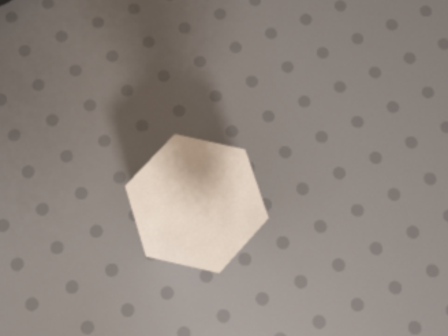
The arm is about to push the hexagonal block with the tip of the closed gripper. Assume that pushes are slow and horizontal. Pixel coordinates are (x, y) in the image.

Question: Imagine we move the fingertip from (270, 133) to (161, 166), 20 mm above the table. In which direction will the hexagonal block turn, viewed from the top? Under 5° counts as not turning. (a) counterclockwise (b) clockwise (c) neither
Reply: a
